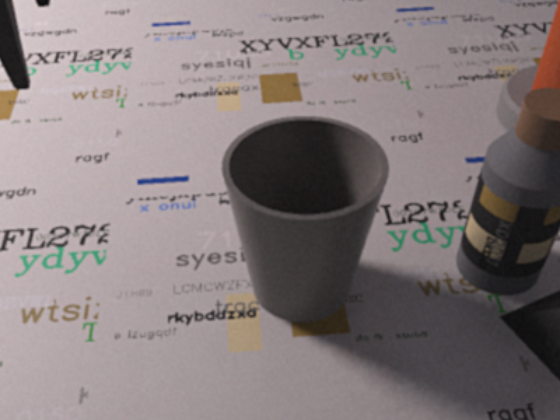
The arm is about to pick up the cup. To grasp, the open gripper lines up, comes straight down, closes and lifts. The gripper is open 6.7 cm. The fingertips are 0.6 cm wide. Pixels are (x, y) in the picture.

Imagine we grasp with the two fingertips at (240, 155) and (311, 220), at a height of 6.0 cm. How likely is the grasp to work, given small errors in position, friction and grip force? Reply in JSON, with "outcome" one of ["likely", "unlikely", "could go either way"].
{"outcome": "likely"}
